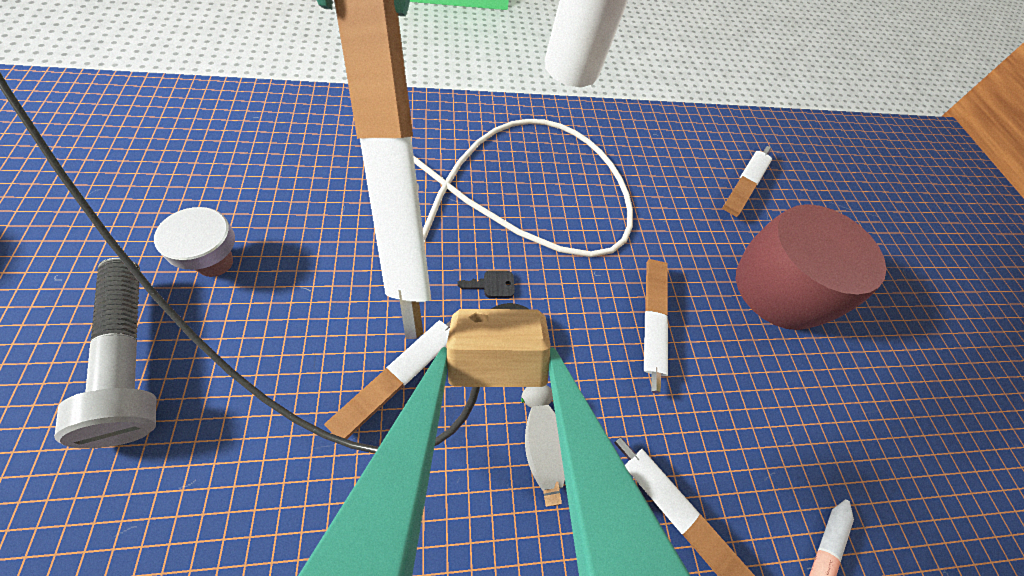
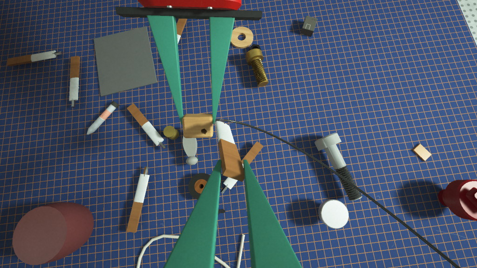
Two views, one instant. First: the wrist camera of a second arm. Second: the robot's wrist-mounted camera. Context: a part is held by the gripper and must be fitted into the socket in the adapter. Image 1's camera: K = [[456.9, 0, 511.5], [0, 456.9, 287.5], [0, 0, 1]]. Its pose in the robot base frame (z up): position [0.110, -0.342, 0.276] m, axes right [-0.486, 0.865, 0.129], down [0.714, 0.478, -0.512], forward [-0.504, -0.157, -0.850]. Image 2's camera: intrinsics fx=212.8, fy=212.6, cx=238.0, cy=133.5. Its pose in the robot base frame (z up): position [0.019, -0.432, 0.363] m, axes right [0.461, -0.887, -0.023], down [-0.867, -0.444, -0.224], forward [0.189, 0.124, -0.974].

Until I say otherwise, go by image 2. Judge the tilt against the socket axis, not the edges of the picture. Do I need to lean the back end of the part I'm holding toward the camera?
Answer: Yes.
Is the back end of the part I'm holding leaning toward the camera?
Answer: No.
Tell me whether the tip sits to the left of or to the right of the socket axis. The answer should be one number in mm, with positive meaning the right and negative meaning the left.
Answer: 17.5
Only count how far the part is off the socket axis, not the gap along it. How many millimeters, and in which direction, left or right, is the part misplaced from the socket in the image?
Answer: 17.5 mm, right
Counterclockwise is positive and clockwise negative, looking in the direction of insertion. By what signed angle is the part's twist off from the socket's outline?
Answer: -26°
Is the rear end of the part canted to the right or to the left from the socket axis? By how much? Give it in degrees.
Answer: Right, 4 deg
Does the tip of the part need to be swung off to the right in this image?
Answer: Yes.
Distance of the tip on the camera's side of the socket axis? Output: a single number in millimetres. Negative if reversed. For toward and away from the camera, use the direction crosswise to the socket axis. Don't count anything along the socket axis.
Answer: 14.3
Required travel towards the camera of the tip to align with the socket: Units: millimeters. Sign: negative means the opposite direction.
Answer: -14.3
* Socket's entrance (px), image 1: [479, 317]
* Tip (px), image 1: [413, 335]
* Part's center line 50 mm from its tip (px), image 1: [388, 164]
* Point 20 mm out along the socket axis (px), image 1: [478, 260]
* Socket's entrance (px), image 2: [203, 131]
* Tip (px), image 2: [221, 120]
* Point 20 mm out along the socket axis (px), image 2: [202, 138]
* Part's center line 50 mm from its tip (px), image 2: [226, 140]
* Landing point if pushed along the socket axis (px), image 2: [221, 120]
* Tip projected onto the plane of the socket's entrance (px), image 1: [413, 336]
